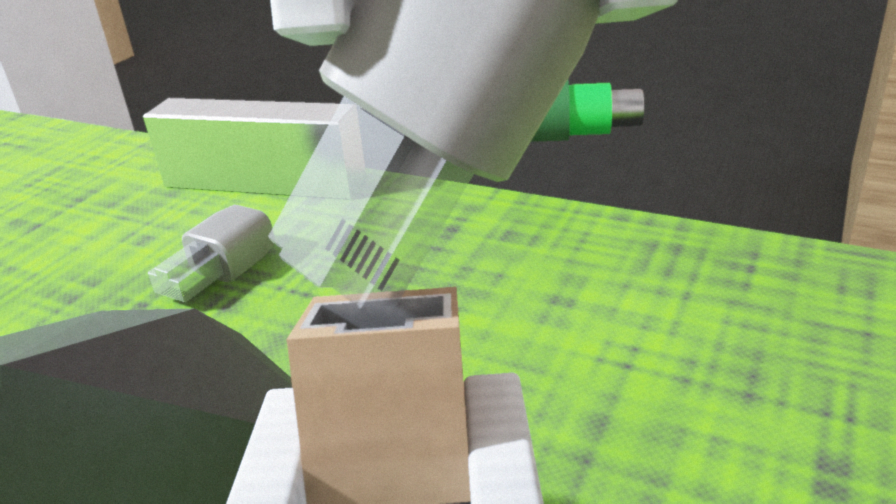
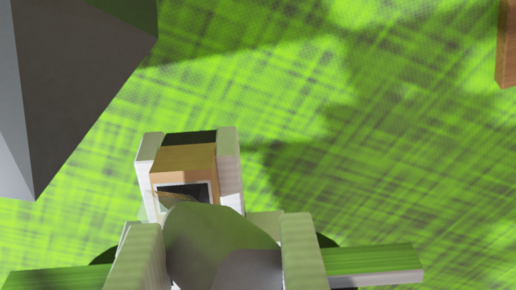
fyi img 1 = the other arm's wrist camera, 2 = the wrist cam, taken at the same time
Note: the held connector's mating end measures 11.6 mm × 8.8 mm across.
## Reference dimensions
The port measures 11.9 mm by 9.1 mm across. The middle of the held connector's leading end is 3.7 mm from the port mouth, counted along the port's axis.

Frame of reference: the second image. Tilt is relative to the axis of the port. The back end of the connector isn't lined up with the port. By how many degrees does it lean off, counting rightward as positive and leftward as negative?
+32°
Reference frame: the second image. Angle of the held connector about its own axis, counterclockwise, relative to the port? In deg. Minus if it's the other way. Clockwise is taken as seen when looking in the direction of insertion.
-27
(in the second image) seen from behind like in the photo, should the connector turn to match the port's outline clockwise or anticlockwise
anticlockwise
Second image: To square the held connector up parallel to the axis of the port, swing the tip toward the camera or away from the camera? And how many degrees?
toward, 14°
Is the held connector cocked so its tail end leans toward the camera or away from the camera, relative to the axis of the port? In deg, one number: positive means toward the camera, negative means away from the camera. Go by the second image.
14
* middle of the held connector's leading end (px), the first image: (332, 273)
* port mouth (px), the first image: (379, 310)
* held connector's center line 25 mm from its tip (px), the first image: (469, 30)
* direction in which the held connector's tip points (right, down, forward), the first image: [-0.50, 0.85, 0.18]
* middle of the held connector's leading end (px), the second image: (163, 205)
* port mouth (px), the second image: (183, 197)
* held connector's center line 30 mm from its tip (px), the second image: (236, 270)
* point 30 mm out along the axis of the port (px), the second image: (162, 281)
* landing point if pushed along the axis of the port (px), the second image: (166, 197)
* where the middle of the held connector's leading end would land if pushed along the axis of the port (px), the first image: (336, 312)
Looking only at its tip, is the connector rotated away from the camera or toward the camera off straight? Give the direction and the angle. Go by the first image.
Away from the camera, 6°
